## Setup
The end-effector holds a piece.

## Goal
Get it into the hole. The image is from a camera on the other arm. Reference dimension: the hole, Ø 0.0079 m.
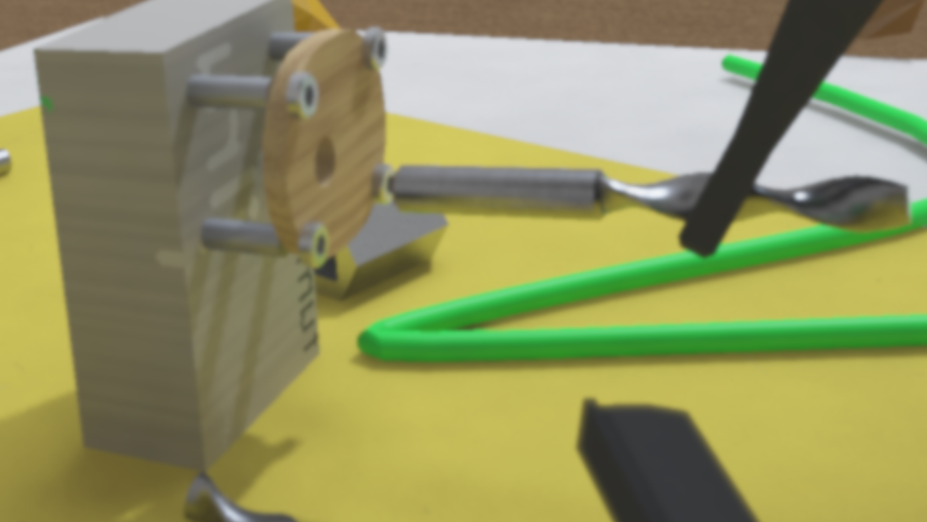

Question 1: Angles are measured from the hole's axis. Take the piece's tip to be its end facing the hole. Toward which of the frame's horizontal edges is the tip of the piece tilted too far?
Toward the bottom edge

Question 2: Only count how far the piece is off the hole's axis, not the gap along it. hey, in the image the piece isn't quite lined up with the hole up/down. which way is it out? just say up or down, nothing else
down

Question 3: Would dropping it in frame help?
No

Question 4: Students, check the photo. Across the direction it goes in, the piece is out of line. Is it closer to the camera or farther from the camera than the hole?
Farther
